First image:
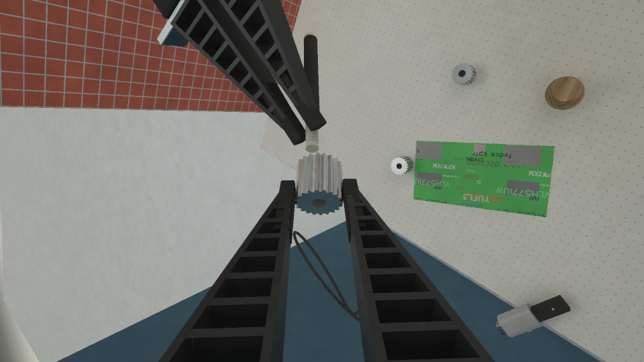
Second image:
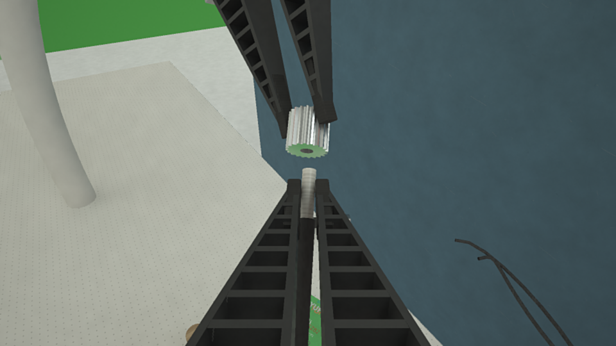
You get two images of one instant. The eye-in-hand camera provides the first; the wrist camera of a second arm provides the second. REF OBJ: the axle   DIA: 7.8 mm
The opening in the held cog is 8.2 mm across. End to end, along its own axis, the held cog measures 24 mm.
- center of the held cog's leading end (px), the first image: (319, 166)
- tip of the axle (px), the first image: (312, 148)
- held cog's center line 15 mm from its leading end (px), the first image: (319, 189)
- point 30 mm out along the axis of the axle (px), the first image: (312, 192)
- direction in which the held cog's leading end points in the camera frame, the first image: [0.01, -0.82, 0.58]
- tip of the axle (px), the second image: (309, 170)
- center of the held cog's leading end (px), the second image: (306, 151)
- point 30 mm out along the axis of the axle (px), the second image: (312, 123)
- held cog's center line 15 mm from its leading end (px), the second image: (308, 127)
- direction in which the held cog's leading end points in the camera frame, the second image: [-0.08, 0.96, -0.28]
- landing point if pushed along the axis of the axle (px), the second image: (305, 171)
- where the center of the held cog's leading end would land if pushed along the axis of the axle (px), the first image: (318, 148)
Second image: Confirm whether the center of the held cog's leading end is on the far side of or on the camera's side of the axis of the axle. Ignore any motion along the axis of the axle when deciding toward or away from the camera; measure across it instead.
far side
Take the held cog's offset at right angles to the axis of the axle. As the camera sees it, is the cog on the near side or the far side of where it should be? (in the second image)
the far side
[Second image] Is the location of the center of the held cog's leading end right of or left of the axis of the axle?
left
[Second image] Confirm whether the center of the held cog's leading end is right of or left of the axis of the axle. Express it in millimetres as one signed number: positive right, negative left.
-2.3
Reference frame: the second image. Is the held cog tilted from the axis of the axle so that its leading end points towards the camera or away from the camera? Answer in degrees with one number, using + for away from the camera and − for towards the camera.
2
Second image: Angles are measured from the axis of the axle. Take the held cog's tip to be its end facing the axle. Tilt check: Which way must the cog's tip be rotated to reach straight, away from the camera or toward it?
The tip must be rotated 2° toward the camera.
